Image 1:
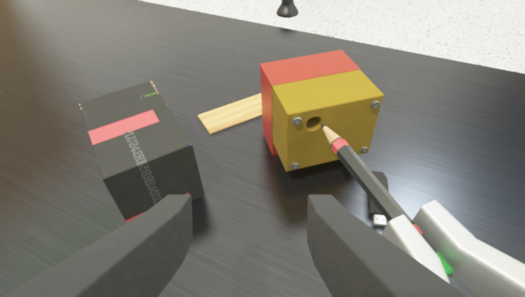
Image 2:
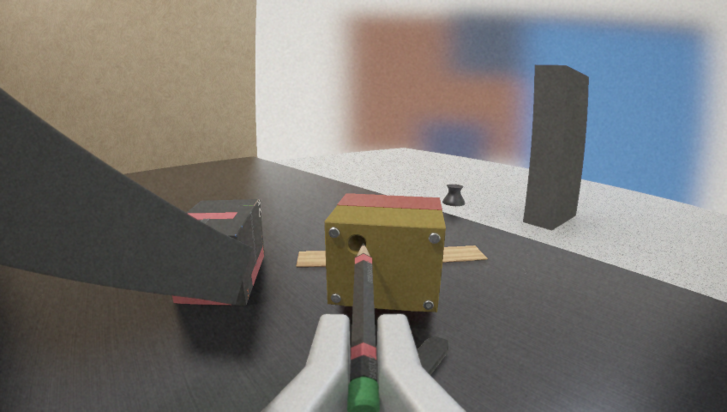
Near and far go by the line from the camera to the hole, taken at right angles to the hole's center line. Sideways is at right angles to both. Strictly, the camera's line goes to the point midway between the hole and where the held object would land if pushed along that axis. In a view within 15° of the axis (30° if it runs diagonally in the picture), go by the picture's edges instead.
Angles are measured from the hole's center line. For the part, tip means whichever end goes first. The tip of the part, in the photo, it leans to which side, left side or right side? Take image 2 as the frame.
left
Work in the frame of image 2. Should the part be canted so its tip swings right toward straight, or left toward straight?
Right
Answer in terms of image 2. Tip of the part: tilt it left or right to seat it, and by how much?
Right by 10°
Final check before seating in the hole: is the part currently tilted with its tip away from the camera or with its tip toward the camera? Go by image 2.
It is tilted with its tip 2° toward the camera.
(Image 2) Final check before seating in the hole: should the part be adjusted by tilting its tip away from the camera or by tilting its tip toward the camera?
It should be adjusted by tilting its tip 2° away from the camera.
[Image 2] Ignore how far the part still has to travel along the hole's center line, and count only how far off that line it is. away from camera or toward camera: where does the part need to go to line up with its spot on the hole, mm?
away from camera, 2.4 mm
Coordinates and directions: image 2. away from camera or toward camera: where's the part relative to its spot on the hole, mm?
toward camera, 2.4 mm
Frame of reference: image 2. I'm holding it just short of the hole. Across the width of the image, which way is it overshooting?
To the right.
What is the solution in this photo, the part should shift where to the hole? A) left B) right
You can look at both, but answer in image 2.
A
